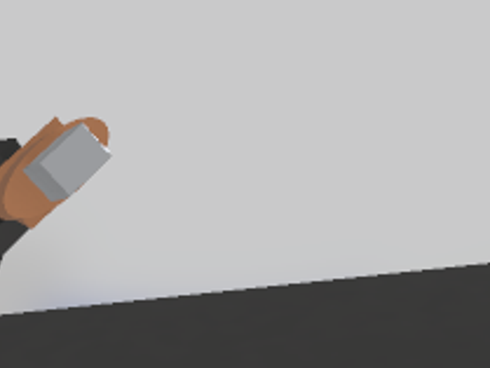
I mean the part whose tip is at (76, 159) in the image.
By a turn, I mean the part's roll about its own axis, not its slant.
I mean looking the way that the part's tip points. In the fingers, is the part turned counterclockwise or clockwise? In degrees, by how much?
clockwise, 10°
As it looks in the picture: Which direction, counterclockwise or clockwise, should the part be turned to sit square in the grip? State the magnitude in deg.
clockwise, 10°
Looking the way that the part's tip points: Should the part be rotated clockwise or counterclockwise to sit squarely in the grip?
counterclockwise
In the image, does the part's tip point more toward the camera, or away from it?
toward
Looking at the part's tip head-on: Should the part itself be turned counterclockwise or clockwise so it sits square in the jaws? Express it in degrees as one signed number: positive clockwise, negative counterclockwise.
10
